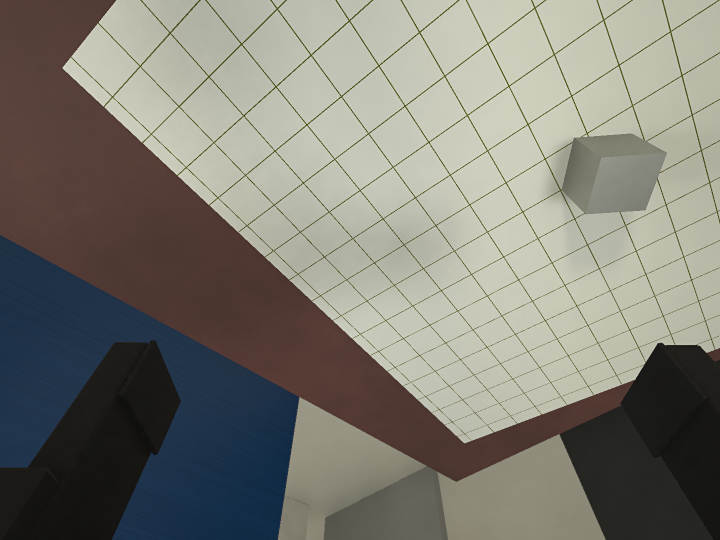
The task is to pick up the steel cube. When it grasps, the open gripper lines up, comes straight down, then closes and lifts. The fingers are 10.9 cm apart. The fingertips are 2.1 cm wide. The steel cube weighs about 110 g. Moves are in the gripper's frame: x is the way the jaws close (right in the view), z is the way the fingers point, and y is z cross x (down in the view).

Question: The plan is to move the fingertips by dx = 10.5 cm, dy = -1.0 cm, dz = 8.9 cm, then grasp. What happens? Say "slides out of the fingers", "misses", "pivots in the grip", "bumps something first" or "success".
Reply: success

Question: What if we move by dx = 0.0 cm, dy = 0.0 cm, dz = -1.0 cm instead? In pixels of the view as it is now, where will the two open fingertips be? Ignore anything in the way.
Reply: (151, 409) and (663, 411)

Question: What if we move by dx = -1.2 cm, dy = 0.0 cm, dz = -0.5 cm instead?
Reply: (105, 389) and (593, 391)

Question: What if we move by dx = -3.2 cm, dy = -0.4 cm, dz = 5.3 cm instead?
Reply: (132, 239) and (456, 240)

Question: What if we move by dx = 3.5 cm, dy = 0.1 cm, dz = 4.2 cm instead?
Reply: (331, 270) and (671, 272)

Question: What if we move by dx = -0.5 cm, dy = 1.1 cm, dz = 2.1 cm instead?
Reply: (190, 338) and (562, 340)
